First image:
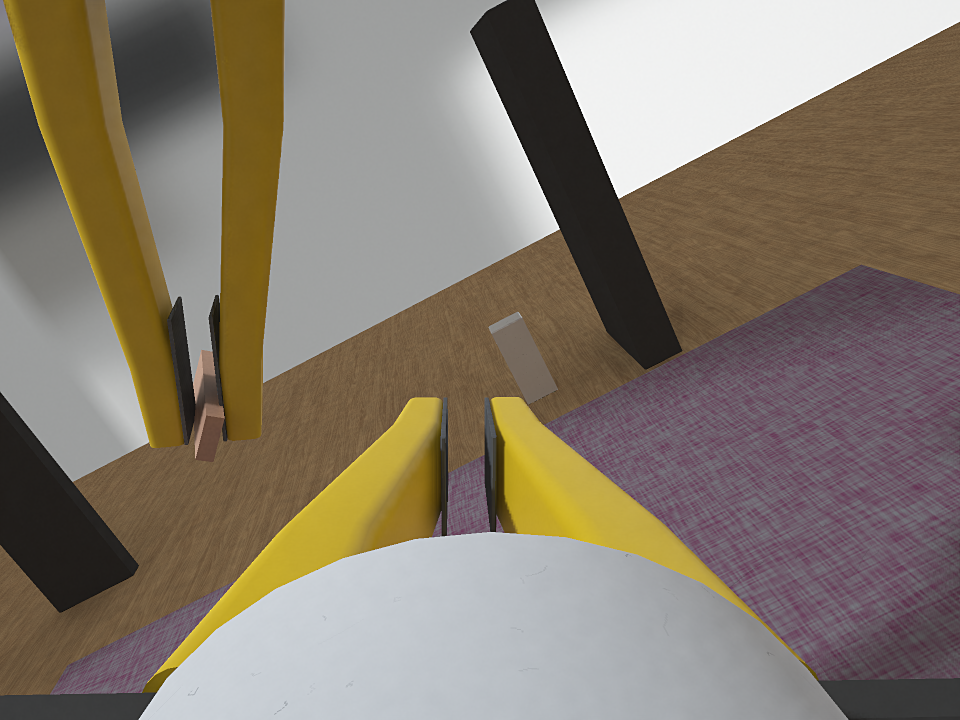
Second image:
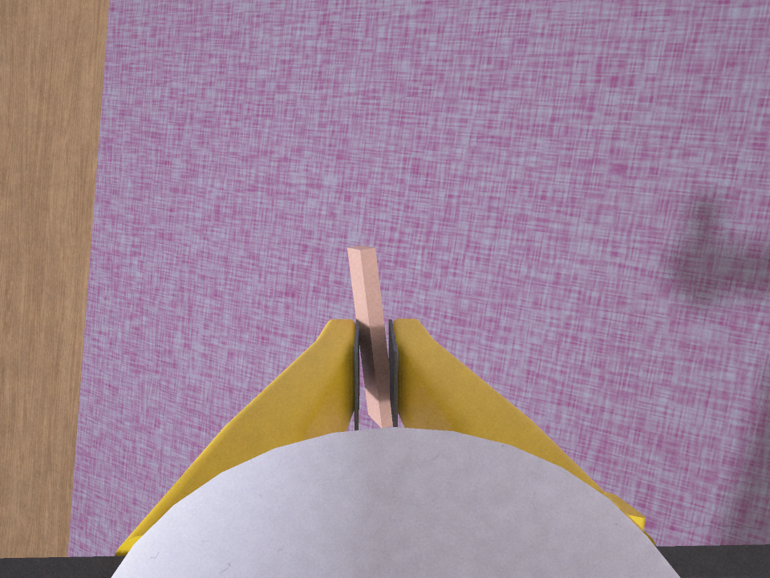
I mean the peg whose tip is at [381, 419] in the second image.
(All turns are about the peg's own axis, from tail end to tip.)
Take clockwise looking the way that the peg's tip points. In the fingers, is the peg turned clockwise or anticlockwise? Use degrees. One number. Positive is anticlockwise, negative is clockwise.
+18
